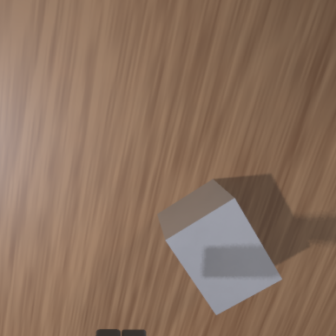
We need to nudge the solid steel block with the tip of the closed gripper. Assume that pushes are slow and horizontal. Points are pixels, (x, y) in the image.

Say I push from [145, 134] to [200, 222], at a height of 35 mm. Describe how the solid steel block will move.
It slides along with almost no turn.
